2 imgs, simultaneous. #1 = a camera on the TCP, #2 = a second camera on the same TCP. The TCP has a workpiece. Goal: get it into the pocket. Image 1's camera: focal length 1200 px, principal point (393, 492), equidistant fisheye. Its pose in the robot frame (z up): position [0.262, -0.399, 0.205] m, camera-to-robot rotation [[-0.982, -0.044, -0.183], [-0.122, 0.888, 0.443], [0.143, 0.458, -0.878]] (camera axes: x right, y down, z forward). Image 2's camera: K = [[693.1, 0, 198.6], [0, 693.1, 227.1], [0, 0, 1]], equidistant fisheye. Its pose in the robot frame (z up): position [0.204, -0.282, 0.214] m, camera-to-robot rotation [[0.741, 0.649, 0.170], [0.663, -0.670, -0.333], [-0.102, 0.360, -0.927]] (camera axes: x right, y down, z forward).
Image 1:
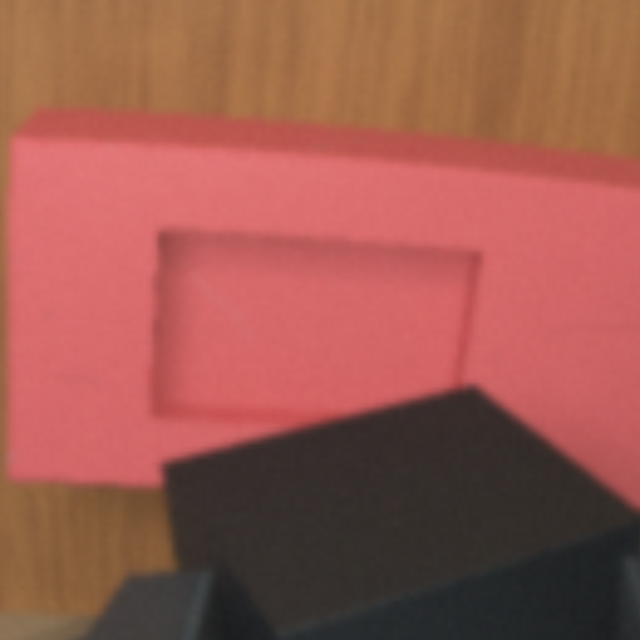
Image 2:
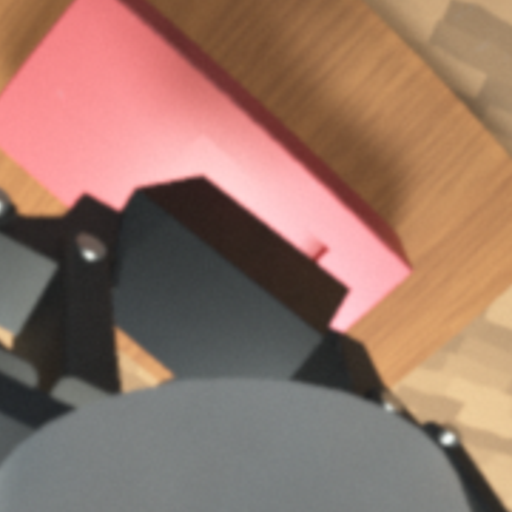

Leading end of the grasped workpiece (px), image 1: (328, 503)
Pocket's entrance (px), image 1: (313, 335)
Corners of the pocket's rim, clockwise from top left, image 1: (159, 227), (483, 251), (454, 434), (149, 419)
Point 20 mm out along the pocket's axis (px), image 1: (325, 385)
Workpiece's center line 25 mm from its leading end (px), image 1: (424, 610)
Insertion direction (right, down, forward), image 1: [-0.14, -0.46, 0.88]
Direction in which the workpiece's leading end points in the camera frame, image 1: [-0.45, -0.45, 0.77]
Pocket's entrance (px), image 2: (230, 230)
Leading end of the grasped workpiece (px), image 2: (246, 271)
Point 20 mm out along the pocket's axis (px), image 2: (225, 259)
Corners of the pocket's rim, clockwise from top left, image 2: (202, 133), (330, 250), (255, 318), (130, 210)
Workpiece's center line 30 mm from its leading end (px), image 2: (201, 304)
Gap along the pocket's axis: 39 mm
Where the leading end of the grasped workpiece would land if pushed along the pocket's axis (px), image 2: (252, 211)
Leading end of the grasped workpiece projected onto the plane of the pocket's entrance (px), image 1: (304, 384)
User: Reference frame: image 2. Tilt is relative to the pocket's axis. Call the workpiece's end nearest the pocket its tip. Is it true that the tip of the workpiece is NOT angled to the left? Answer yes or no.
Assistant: yes
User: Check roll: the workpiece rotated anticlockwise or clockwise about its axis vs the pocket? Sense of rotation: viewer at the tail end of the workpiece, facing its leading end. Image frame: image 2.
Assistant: Anticlockwise
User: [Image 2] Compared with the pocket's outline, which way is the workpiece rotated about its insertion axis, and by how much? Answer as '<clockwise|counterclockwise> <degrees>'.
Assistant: counterclockwise 9.6
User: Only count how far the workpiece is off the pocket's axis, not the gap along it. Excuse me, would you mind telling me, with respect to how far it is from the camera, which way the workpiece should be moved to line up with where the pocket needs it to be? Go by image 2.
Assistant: Farther from the camera
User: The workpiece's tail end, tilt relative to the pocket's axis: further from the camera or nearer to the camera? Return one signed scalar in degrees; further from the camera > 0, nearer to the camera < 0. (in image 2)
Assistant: -11.1
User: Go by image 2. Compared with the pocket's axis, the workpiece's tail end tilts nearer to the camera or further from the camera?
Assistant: Nearer
